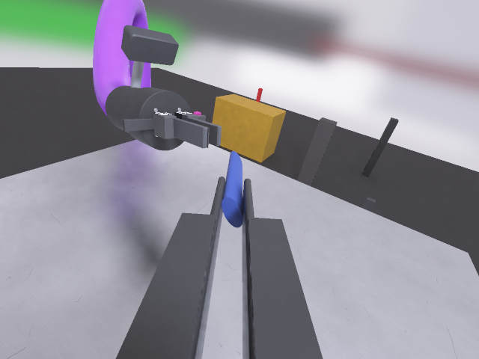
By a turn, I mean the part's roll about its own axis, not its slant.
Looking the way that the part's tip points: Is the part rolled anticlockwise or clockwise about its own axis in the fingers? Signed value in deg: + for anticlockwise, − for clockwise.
25
